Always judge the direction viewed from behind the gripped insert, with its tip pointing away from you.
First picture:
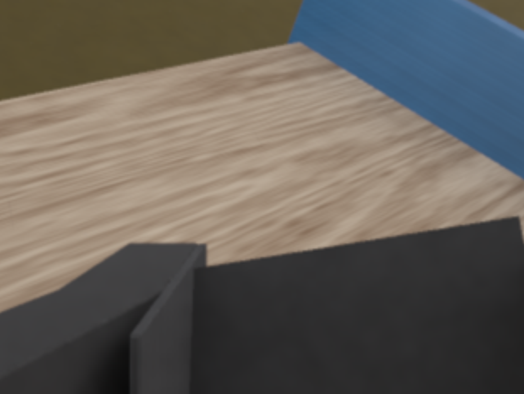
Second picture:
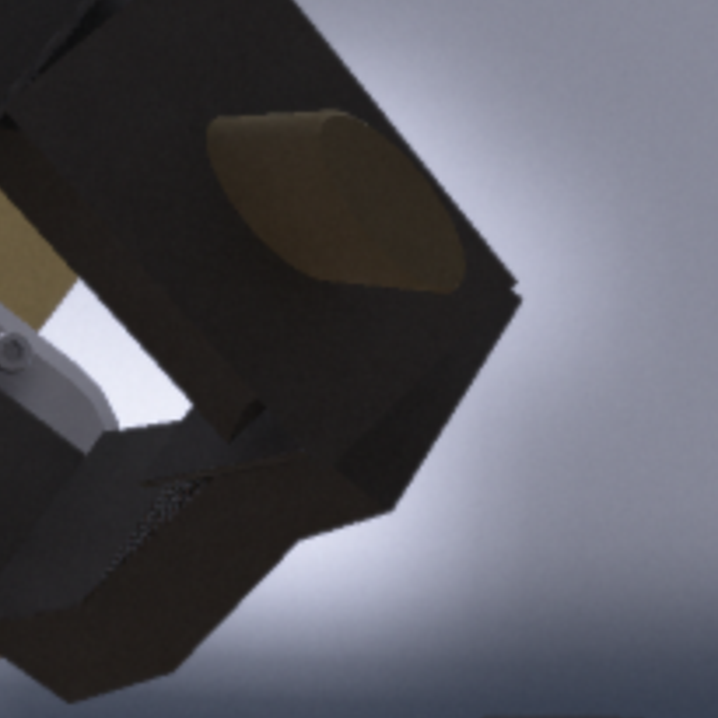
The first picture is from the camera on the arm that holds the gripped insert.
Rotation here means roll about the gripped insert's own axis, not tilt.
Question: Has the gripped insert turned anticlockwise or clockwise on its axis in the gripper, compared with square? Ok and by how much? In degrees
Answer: anticlockwise, 9.0°
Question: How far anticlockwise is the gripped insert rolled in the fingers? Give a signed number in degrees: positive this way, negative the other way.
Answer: 9.0
